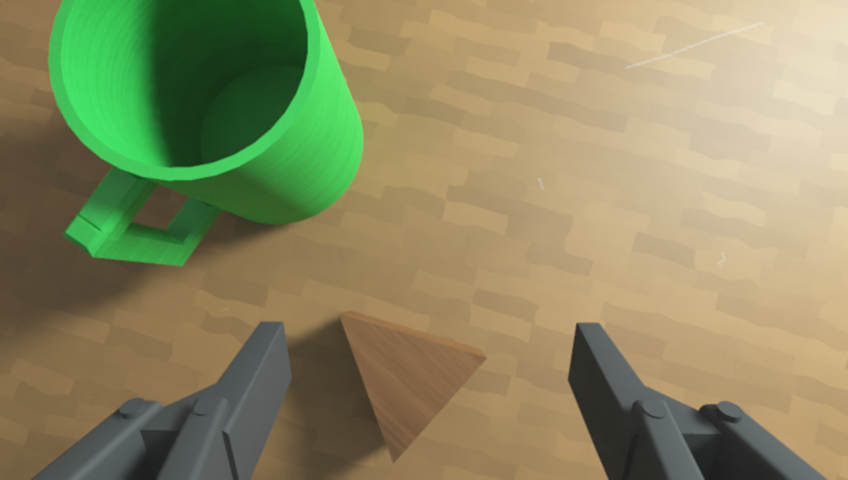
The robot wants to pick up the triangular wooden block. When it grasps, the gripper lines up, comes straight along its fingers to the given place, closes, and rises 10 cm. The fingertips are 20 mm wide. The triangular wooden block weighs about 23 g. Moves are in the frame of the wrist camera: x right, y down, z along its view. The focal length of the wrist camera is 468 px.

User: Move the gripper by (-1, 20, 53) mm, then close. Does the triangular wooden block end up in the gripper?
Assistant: Yes

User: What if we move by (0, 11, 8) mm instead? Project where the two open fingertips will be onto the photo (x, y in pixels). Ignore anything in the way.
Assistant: (295, 380) and (563, 381)

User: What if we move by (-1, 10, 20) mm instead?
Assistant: (303, 368) and (550, 370)

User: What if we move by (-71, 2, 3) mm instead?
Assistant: (45, 355) and (321, 357)

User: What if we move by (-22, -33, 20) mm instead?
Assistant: (237, 236) and (484, 237)

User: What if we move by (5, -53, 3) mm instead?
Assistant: (307, 164) and (585, 164)

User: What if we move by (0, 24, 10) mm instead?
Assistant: (297, 421) and (561, 422)
